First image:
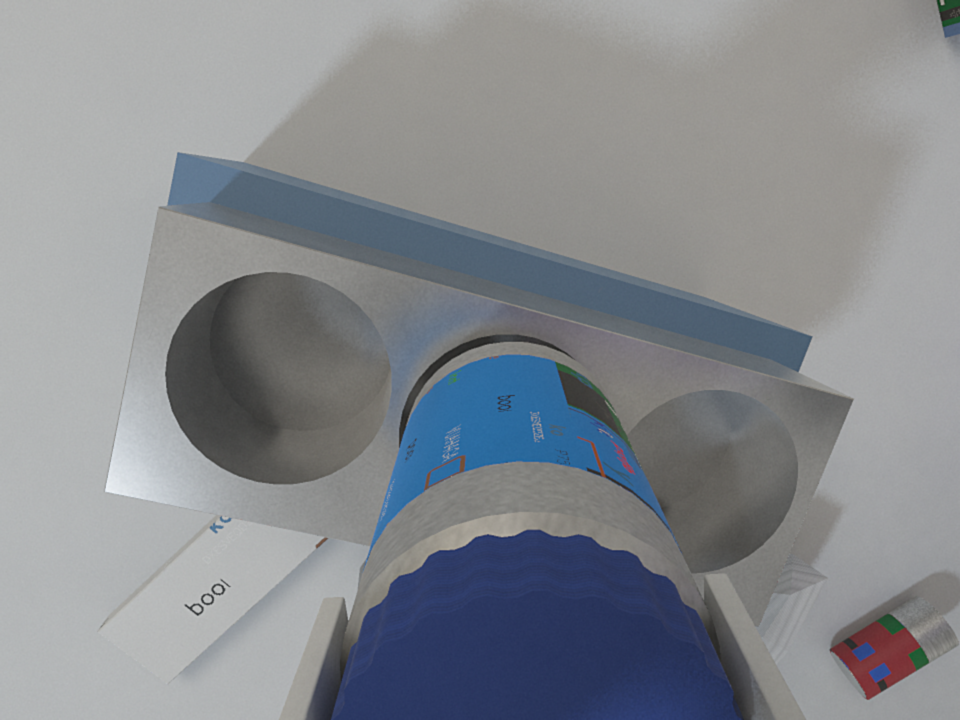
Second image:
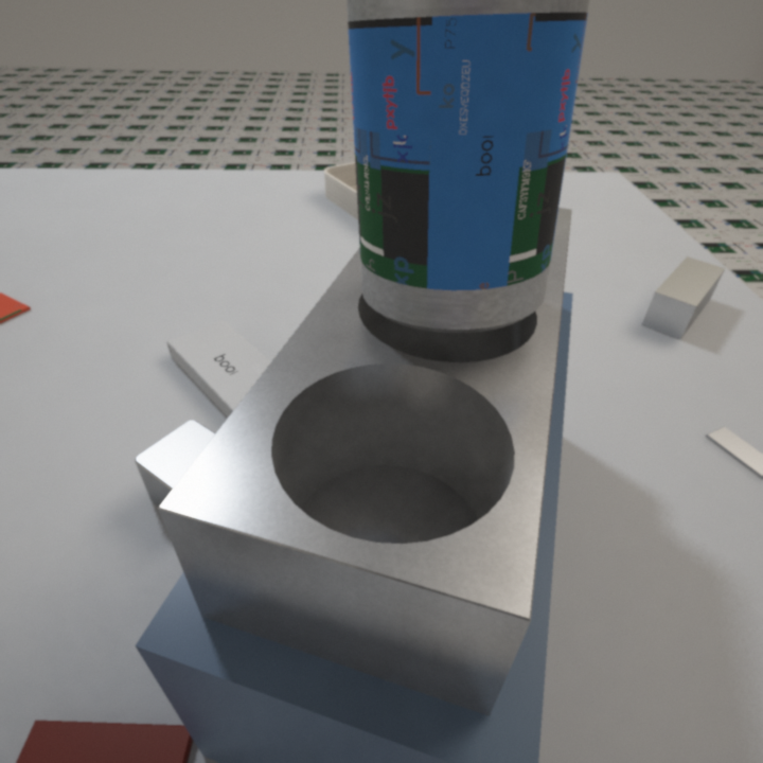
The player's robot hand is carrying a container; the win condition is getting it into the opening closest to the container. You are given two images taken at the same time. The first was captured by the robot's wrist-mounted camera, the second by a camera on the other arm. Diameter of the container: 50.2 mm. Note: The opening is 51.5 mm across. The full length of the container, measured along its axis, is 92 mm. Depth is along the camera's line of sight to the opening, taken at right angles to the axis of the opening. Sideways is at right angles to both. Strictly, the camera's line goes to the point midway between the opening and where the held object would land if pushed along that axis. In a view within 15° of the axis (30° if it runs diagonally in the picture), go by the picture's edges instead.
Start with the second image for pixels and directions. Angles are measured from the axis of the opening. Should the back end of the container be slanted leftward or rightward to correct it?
It should be slanted rightward.

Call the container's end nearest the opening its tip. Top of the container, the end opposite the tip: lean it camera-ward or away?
Camera-ward

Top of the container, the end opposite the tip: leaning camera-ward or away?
Away

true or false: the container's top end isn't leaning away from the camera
false

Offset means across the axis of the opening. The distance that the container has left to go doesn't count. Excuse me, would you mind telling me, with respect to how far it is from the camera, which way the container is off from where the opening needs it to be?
Too near the camera

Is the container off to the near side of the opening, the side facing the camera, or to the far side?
near

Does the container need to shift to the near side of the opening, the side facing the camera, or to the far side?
far

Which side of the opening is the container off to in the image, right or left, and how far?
Right, 0.9 mm

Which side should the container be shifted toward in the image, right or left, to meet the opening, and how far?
Left, 0.9 mm
